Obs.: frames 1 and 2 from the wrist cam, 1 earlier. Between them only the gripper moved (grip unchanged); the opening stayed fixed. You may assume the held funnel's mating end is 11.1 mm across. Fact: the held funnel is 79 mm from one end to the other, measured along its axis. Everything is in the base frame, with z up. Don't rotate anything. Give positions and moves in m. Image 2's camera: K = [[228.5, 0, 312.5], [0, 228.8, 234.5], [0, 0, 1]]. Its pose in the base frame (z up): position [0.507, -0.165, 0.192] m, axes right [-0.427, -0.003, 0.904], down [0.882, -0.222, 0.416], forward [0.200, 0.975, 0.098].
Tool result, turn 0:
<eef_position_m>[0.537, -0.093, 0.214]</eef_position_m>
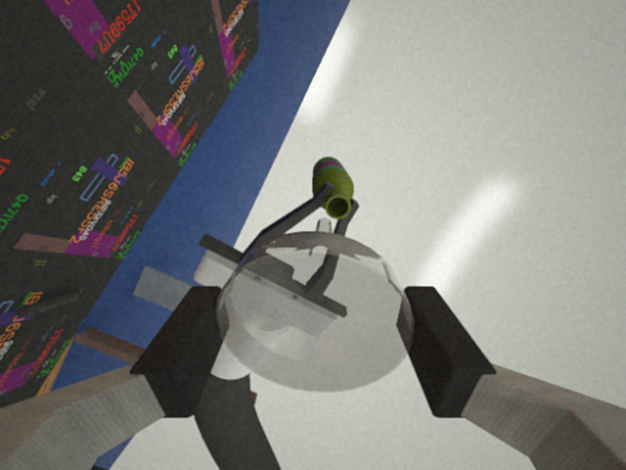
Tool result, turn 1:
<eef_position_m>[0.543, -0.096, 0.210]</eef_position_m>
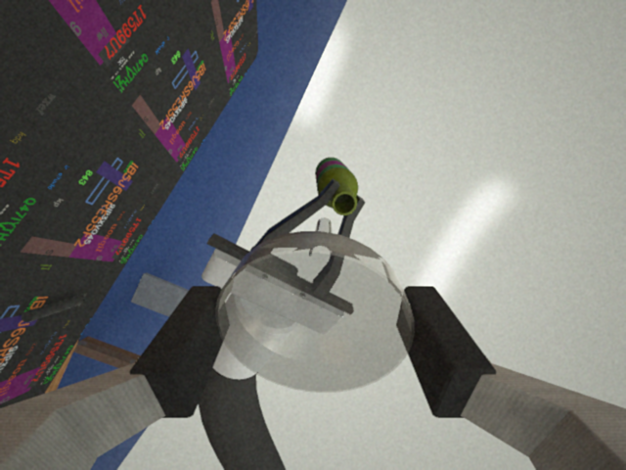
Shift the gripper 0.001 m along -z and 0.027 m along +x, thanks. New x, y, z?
[0.570, -0.096, 0.209]
